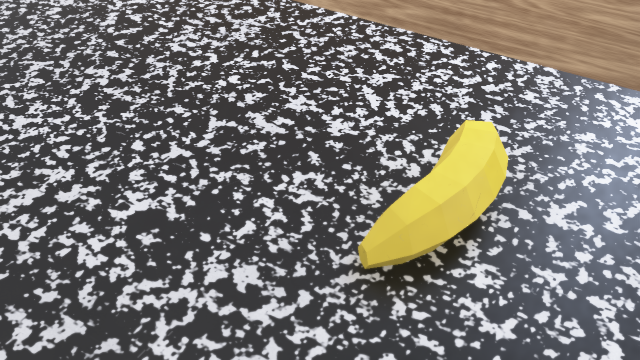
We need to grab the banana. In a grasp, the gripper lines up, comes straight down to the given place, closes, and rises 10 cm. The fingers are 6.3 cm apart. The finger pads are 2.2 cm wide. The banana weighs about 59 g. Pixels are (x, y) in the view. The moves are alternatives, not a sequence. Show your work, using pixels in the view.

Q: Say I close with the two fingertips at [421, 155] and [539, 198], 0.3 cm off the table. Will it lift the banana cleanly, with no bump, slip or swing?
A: Way in: clear.
The fingers overlap it by 2.6 cm from their tips.
Width at the pads: 3.5 cm
Once gripped, the pads press on it head-on.
Weight: about 59 g
Center of mass: [452, 184], 2.6 cm horizontally from the middle of where it's gripped
The pads can hold that.
Answer: Yes

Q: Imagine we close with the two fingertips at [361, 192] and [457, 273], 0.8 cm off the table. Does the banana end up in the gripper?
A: Way in: clear.
The fingers overlap it by 1.9 cm from their tips.
Width at the pads: 3.1 cm
Once gripped, the pads press on it about 5° from head-on.
Weight: about 59 g
Center of mass: [452, 184], 3.6 cm horizontally from the middle of where it's gripped
The pads can hold that.
Answer: Yes
